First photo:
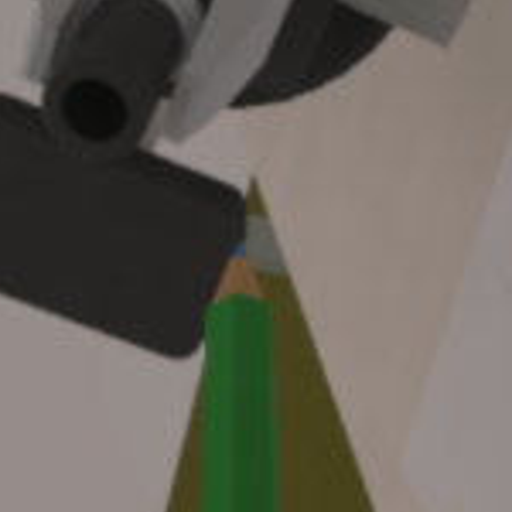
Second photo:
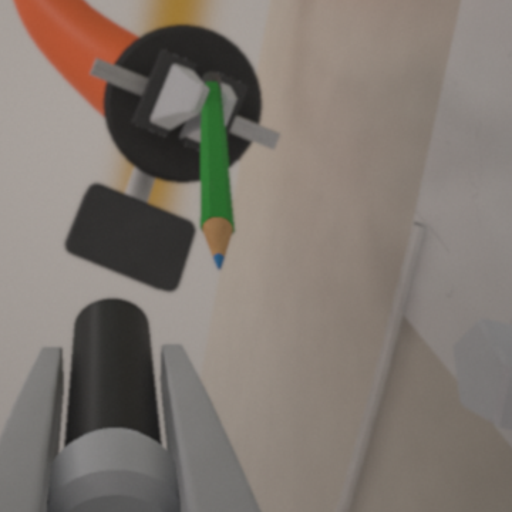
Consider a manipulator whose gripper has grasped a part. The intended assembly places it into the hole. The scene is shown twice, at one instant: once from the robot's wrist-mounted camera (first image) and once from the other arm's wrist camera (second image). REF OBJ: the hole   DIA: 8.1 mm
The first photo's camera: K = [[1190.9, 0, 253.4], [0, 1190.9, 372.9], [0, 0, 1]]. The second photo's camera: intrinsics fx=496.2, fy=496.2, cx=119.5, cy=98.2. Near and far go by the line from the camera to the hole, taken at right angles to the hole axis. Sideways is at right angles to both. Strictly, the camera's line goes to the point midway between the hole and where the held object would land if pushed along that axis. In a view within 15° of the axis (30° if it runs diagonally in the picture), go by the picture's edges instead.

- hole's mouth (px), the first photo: [94, 110]
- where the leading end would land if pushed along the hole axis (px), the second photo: [235, 316]
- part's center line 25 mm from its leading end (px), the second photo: [216, 196]

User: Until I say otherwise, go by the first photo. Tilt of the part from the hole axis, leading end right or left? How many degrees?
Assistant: left, 10°

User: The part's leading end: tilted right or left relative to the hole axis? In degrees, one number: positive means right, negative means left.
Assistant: -10
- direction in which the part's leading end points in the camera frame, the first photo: [-0.01, -0.70, 0.72]
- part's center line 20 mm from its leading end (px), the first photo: [239, 369]
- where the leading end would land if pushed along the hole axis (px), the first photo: [254, 192]
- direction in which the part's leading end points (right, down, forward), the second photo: [-0.15, 0.38, -0.91]
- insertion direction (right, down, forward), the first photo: [0.13, -0.60, 0.79]
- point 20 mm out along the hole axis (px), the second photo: [110, 254]

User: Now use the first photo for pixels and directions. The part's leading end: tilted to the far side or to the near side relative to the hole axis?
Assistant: near side

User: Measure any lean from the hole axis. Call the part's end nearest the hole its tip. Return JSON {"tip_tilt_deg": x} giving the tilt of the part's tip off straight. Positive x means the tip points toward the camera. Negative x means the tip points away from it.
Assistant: {"tip_tilt_deg": 3}

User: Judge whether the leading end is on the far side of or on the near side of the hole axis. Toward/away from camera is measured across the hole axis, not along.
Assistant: far side

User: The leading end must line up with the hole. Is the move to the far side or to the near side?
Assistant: near side
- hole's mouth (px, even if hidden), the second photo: [111, 327]
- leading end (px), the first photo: [239, 246]
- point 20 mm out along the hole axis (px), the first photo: [48, 192]
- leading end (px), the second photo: [219, 268]
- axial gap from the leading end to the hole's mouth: 12.6 mm

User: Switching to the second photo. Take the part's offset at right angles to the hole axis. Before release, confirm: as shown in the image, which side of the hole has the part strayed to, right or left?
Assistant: Right
